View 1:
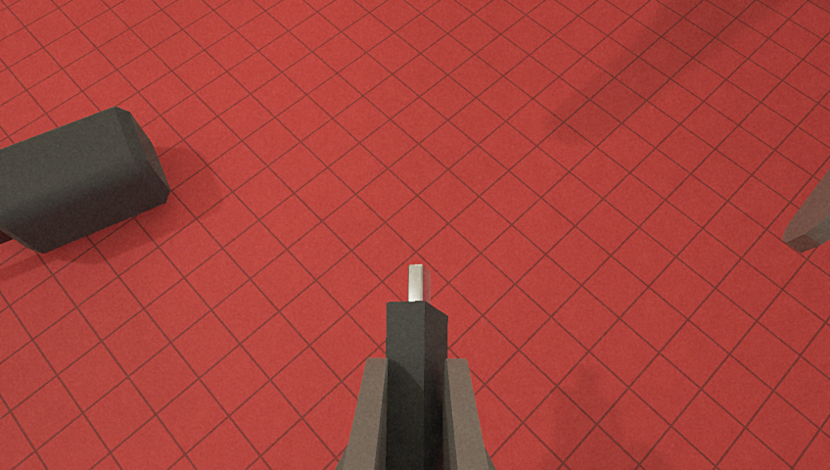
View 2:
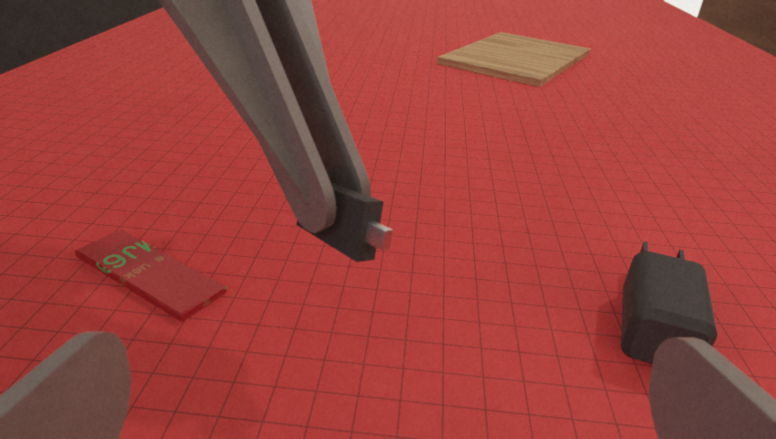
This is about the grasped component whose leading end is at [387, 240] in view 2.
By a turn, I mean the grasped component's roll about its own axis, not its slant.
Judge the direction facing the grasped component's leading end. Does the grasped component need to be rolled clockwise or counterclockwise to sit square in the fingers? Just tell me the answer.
Counterclockwise
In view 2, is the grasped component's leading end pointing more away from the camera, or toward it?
Toward
